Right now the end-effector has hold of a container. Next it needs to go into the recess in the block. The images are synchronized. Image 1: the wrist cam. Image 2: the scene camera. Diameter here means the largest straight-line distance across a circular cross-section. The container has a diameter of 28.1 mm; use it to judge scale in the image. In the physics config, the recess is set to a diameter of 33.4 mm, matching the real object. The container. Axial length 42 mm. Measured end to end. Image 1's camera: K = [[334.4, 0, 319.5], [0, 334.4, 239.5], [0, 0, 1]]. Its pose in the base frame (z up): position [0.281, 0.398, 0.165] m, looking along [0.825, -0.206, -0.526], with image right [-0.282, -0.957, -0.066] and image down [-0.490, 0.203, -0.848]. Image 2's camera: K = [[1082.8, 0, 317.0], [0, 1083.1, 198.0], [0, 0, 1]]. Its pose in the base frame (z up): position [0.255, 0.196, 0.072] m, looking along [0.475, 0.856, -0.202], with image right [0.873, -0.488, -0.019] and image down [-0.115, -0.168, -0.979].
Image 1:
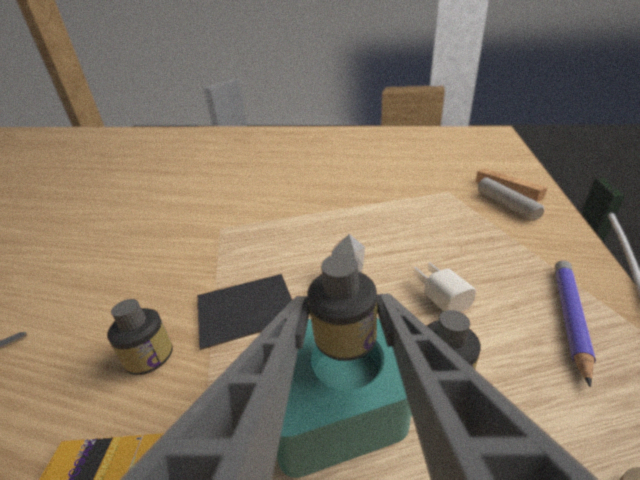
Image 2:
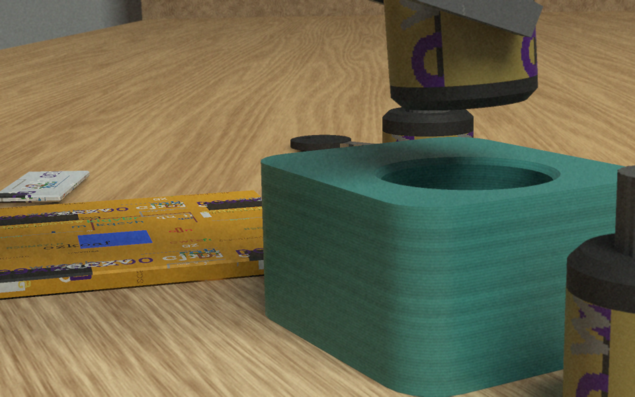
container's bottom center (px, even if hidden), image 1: [345, 336]
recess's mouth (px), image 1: [345, 356]
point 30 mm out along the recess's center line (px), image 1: [344, 309]
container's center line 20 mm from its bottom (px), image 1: [342, 305]
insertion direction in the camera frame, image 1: [0.07, 0.85, 0.53]
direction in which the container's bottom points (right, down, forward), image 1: [0.10, 0.81, 0.57]
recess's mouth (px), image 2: [466, 172]
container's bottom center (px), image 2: [464, 102]
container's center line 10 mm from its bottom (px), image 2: [461, 50]
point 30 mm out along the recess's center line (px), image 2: [467, 16]
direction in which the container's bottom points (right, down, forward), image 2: [0.08, 0.98, 0.19]
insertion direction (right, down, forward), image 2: [0.02, 0.98, 0.20]
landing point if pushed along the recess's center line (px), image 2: [463, 172]
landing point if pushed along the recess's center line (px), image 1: [346, 356]
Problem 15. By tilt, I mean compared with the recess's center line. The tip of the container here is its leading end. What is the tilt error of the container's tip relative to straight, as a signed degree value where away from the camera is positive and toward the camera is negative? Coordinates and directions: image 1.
+3.4°
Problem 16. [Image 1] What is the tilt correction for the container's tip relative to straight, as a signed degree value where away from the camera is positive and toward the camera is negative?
-3.4°
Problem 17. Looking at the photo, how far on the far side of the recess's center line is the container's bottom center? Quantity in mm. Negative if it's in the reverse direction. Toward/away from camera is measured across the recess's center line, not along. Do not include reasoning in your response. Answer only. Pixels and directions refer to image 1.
-0.5
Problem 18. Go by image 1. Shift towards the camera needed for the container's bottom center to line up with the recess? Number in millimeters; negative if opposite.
-0.5
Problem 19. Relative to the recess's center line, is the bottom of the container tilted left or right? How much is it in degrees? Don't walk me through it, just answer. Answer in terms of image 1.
1.6° right
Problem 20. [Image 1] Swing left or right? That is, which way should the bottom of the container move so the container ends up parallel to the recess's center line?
left
